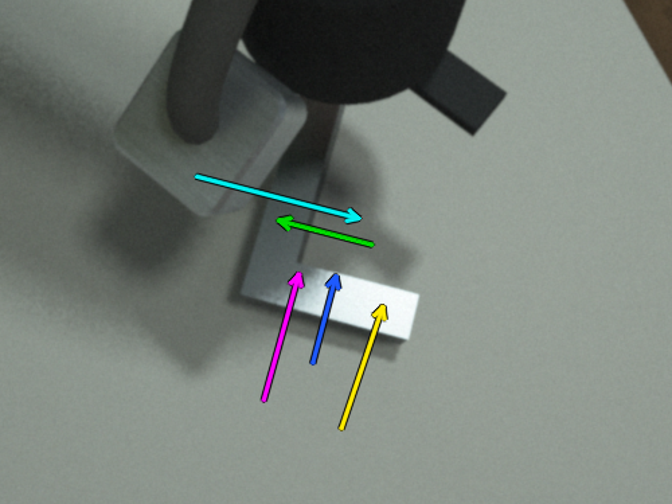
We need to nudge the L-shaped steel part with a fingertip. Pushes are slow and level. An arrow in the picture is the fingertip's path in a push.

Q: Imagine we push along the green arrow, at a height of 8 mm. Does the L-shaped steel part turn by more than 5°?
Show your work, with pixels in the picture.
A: The push goes from [371, 244] to [279, 220].
In the picture, it goes mostly left.
The center of mass is at [314, 225]. Projected to the push's height, it's at [315, 229].
The push's line passes through the center of mass.
Pushing left, through the center of mass, slides it with almost no turn.
Answer: No
